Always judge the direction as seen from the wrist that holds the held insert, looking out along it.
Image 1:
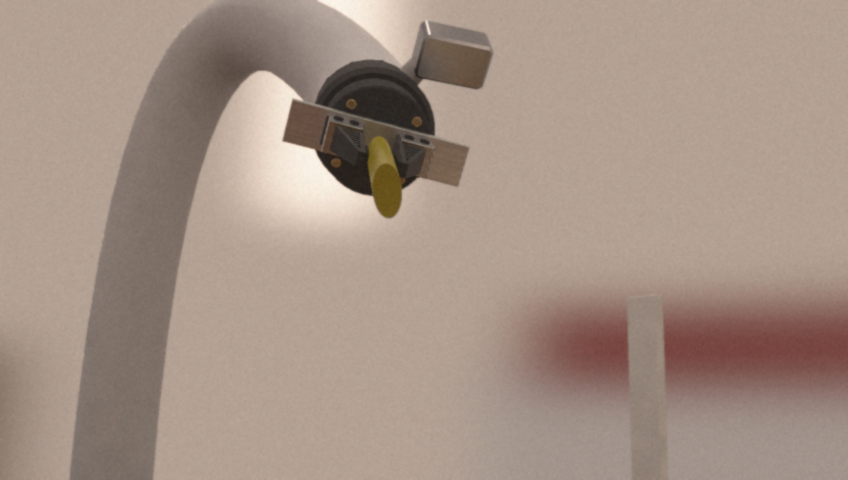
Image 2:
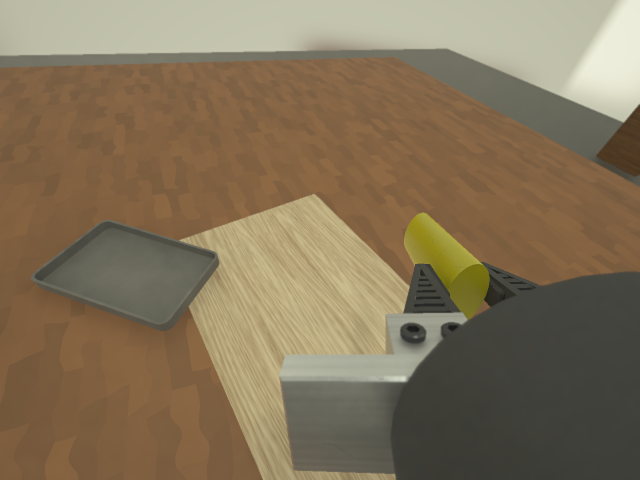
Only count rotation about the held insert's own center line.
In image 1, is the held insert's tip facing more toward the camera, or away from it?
toward
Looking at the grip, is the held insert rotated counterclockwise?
no
